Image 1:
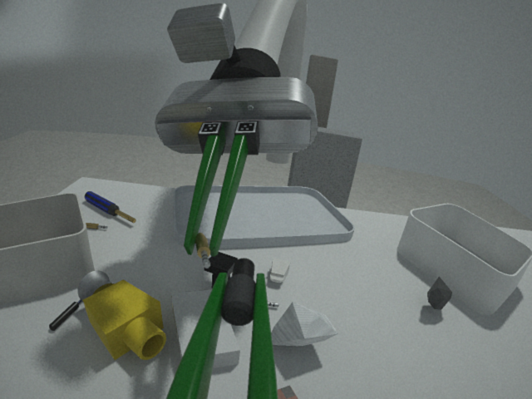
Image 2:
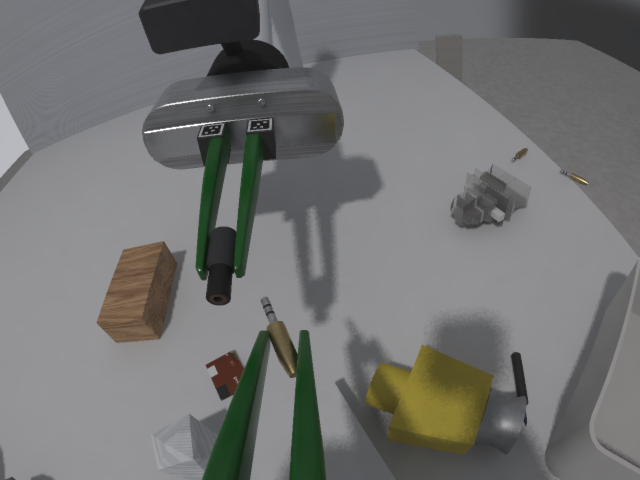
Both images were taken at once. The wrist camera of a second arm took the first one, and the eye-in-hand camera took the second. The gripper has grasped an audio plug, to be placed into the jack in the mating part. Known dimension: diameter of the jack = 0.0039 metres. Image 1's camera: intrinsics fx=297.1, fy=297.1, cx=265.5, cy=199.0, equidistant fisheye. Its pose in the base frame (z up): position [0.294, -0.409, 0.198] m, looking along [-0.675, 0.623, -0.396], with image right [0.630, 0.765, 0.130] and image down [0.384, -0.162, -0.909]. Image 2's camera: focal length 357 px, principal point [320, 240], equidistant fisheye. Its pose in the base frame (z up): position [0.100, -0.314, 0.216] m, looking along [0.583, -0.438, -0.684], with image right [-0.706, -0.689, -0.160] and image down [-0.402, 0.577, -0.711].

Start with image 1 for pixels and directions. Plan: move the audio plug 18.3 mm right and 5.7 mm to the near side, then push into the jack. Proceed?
Not yet. Swing the audio plug's rear end 17° right and 5° to the near side, pivoting on its tip. Then make that move, and guide it straight in.
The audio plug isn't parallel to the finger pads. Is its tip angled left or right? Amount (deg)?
right, 22°
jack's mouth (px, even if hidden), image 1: [244, 266]
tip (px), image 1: [206, 265]
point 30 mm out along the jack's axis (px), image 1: [248, 239]
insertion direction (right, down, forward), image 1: [-0.01, 0.33, -0.94]
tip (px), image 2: [264, 298]
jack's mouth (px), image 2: [218, 299]
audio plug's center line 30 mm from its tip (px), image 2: [290, 361]
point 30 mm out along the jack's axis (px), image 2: [213, 366]
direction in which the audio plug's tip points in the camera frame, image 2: [-0.39, -0.67, 0.63]
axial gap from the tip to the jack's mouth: 0.8 mm
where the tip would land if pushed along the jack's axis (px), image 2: [264, 296]
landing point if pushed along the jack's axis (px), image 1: [206, 266]
